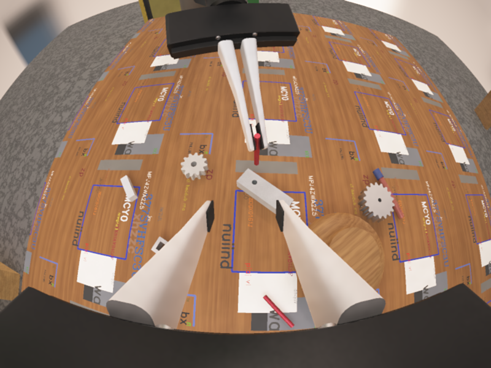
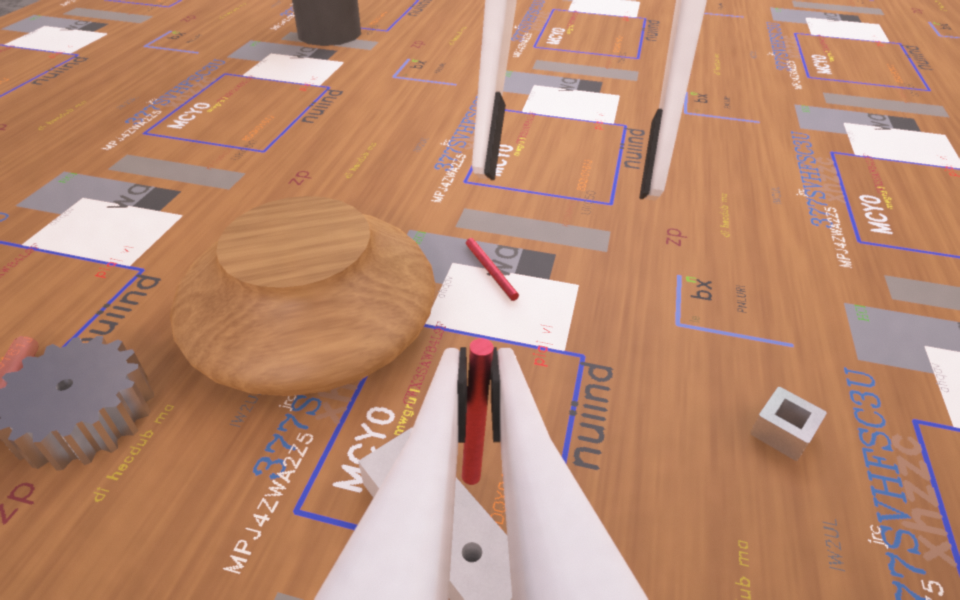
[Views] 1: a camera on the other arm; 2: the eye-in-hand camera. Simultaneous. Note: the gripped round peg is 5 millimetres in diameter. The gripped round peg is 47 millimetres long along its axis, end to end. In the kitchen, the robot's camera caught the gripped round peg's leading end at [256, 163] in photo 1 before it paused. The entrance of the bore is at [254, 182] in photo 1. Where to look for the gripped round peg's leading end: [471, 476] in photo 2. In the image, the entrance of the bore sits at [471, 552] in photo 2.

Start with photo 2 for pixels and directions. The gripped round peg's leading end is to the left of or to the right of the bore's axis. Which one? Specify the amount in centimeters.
0.04 cm left

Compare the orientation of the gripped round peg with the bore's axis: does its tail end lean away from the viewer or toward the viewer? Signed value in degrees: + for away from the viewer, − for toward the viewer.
+2.4

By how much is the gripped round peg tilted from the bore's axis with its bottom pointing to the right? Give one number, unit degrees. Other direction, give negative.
-2.5

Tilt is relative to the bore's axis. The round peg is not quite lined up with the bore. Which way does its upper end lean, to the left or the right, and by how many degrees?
To the right, 2.5°
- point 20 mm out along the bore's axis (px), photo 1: [255, 174]
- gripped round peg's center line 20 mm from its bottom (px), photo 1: [256, 153]
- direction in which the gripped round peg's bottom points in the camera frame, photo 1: [0.03, 0.39, 0.92]
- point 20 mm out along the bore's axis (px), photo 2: [472, 519]
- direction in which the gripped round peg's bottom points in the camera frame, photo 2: [-0.06, 0.76, 0.65]
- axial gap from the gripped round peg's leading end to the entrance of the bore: 4.26 cm
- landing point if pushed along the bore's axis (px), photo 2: [470, 552]
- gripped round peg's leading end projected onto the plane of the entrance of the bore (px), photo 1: [254, 182]
